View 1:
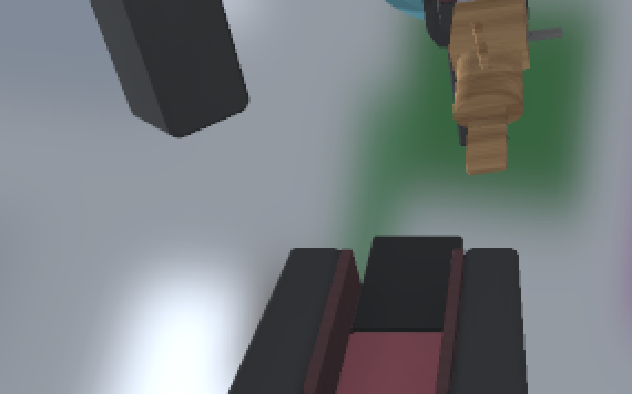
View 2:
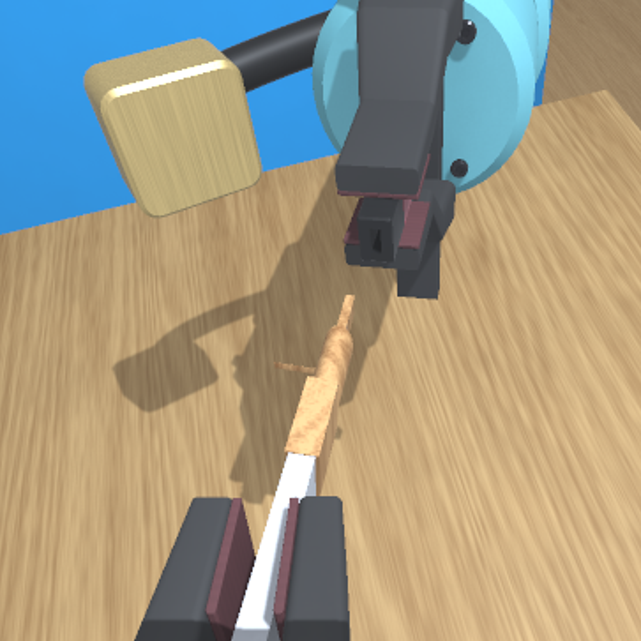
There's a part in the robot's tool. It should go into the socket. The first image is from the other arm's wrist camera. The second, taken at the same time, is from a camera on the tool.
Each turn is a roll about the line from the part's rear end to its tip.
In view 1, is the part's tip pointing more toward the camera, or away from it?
Toward
